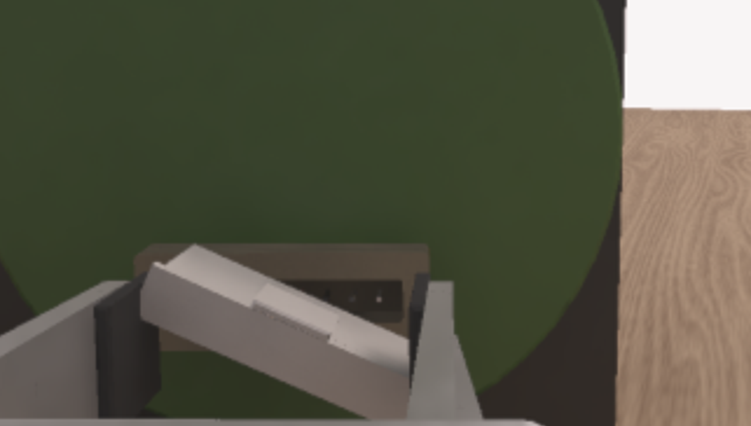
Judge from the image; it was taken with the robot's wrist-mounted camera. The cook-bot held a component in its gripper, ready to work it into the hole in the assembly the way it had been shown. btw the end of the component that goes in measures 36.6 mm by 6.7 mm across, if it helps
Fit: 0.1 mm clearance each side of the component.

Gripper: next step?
Tilt the component's tail end 2° right, pivoting on its leading end. Roll it 25° counterclockwise, as seen from its tail end. Move the component 3 mm left. Then slide it straight in.

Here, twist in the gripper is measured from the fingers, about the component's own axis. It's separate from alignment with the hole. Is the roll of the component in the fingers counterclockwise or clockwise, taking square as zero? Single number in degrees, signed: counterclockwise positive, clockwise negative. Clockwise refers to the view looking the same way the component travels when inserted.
-25
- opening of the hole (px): (283, 302)
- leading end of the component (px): (299, 314)
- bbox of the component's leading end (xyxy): [175, 243, 421, 385]
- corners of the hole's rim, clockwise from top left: (162, 280), (402, 279), (403, 323), (163, 324)
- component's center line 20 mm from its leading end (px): (278, 348)
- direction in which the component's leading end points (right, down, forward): [-0.02, -0.15, 0.99]

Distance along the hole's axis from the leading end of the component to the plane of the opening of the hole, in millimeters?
Hard to tell from nearly end-on: roughly 0 to 17 mm. A side view would settle it.
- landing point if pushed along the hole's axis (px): (305, 301)
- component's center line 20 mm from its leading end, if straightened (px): (284, 349)
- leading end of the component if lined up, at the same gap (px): (276, 315)
